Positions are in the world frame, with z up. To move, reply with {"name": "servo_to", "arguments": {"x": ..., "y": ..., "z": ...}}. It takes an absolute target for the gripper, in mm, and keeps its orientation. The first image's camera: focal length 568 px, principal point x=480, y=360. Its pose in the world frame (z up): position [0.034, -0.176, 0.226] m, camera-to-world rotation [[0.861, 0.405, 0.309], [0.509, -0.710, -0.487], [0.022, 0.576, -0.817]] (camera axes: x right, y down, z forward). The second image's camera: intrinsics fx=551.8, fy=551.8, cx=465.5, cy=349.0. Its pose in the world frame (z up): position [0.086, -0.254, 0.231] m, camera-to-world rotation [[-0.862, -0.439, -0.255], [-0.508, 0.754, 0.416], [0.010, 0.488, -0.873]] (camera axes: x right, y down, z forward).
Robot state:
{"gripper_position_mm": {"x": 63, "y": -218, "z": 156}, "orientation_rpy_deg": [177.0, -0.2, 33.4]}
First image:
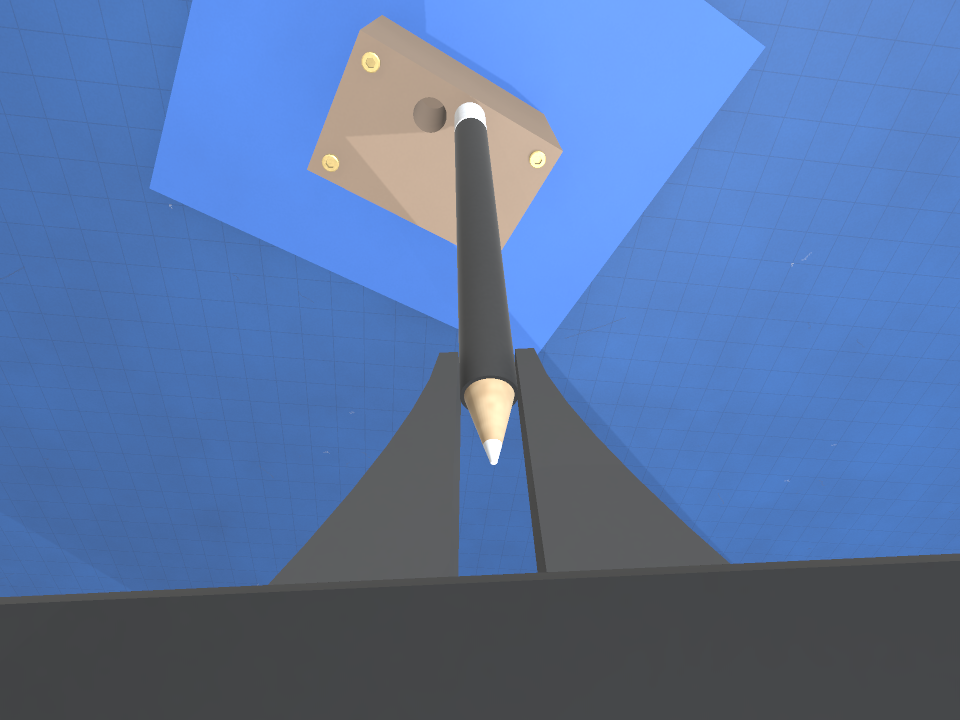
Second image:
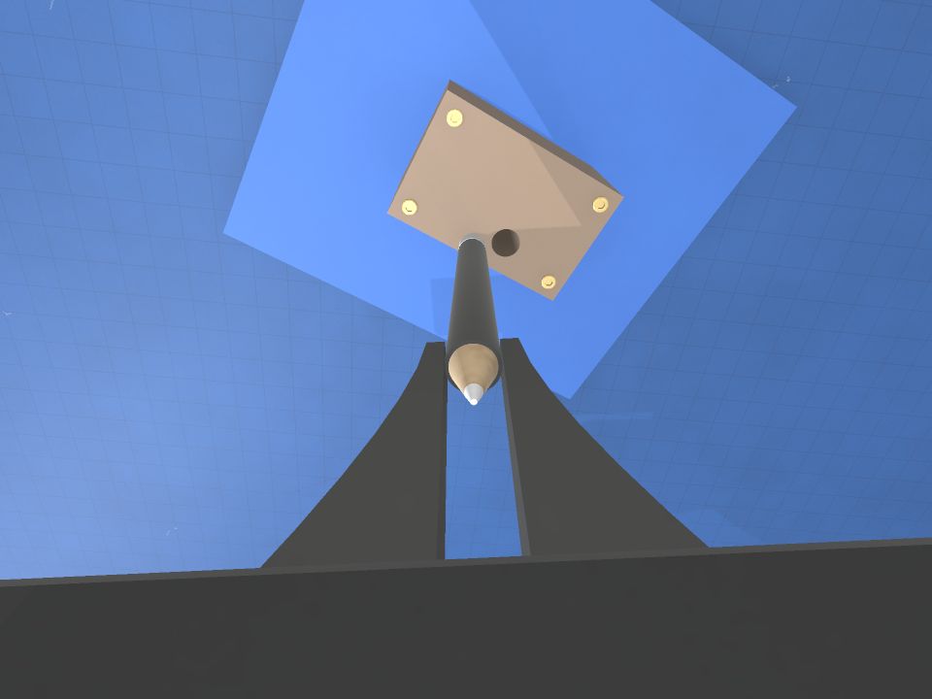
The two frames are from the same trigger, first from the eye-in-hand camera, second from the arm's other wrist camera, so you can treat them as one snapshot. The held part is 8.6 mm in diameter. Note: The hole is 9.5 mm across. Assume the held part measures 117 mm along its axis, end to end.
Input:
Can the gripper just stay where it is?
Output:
{"name": "servo_to", "arguments": {"x": 63, "y": -218, "z": 156}}
